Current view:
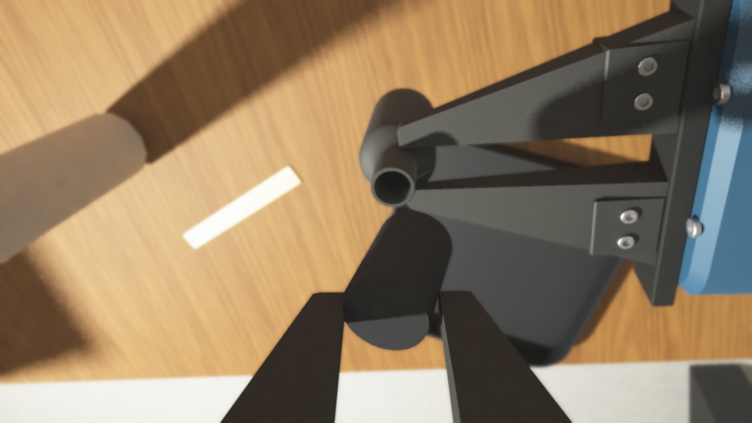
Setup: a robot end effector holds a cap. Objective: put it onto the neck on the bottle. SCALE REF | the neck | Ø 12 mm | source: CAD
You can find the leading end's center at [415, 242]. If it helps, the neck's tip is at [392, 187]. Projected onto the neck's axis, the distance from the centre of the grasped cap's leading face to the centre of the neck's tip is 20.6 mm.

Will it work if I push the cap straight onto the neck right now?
Not yet. Swing the cap's tail end 12° right, pivoting on its leading end. Shift the cap 7.0 mm left and 2.5 mm toward the camera. Then guide it straight on.
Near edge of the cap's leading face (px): [419, 210]
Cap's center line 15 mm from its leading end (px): [397, 283]
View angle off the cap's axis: 36°
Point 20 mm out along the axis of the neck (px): [385, 228]
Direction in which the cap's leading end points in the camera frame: [0.30, -0.48, 0.82]
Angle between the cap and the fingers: 17°
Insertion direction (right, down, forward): [0.11, -0.50, 0.86]
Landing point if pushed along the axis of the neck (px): [417, 199]
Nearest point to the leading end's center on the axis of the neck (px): [385, 229]
